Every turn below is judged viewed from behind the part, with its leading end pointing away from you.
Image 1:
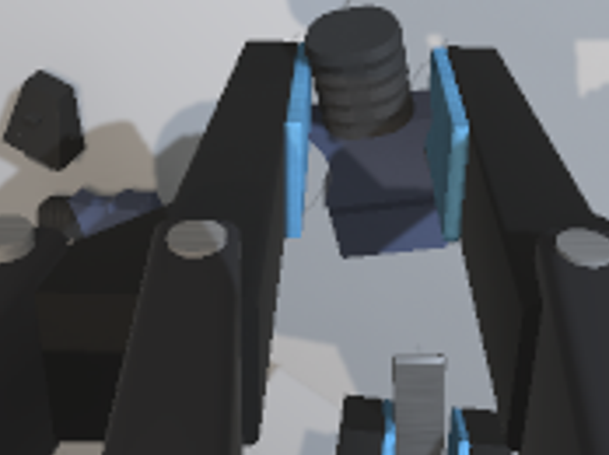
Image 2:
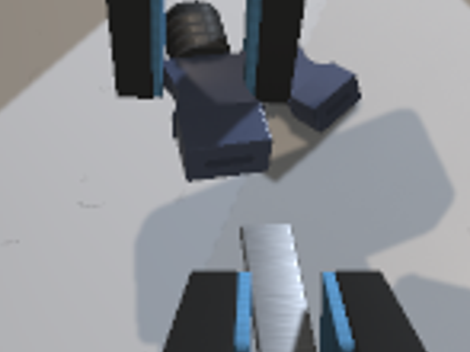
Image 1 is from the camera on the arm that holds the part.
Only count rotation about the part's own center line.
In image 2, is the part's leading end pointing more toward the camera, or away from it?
toward
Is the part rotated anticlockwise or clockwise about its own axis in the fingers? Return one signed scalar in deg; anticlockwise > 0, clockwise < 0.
0
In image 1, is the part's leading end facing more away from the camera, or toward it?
away
